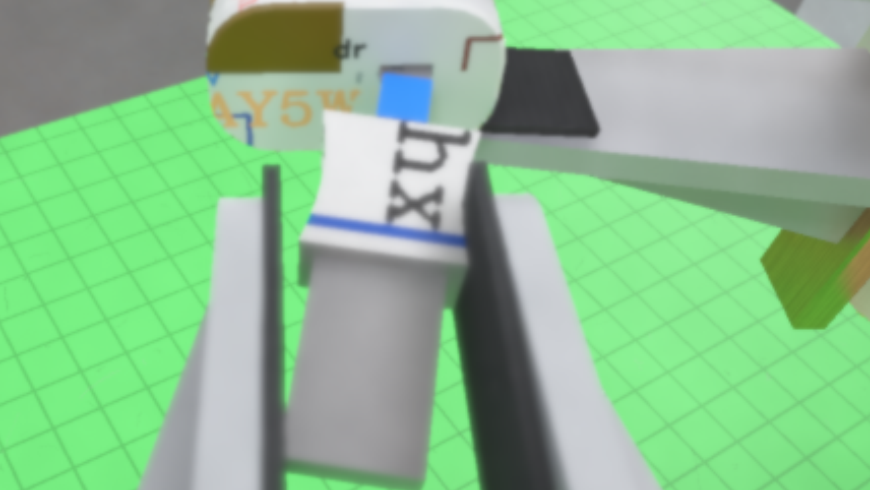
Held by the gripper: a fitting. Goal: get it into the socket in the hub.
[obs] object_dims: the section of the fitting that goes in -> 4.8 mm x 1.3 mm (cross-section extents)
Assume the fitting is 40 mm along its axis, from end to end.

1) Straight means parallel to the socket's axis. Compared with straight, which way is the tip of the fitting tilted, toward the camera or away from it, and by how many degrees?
Toward the camera, 9°

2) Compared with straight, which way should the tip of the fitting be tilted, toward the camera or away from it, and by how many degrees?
Away from the camera, 9°

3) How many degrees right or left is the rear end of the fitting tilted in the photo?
13° left.

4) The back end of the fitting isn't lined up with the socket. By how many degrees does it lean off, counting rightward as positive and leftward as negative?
-13°

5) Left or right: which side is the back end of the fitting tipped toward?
Left
